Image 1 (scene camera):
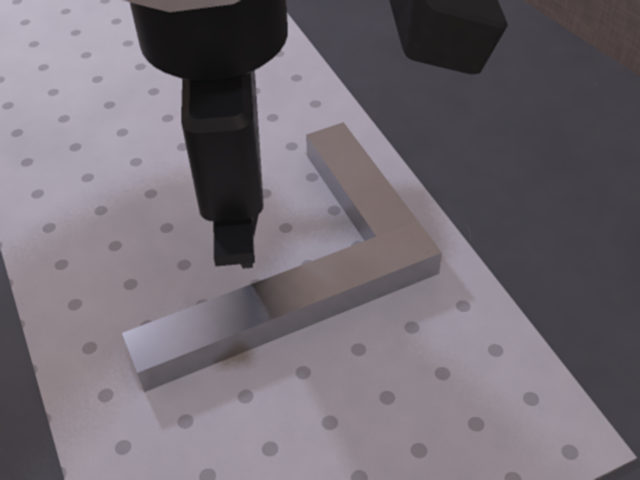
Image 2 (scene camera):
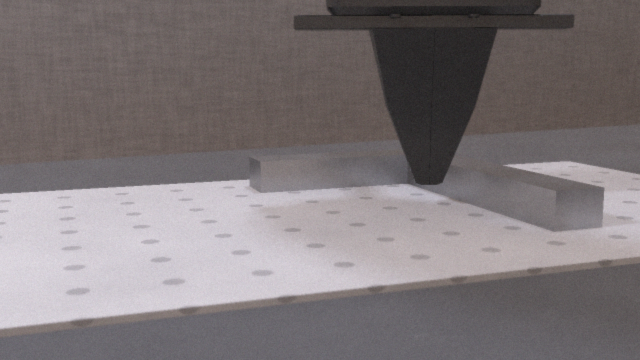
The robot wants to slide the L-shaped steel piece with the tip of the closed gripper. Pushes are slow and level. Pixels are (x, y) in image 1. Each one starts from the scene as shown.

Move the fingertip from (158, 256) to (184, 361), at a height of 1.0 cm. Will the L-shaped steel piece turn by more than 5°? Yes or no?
Yes

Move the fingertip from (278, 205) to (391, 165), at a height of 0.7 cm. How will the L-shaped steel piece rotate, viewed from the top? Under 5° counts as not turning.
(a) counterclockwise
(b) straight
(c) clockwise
c

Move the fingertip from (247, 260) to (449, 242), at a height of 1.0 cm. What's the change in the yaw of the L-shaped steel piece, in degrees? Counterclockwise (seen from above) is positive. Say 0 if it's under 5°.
-12

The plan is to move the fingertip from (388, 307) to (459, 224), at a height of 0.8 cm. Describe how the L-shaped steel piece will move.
It slides, and turns counterclockwise by about 10° (seen from above).

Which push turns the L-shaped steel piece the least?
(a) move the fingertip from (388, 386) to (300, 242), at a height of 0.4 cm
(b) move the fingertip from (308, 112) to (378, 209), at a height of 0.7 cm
(a)

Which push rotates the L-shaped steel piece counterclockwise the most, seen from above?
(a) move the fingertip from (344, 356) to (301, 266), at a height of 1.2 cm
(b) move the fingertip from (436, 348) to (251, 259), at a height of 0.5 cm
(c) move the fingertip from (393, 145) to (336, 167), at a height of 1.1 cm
(c)
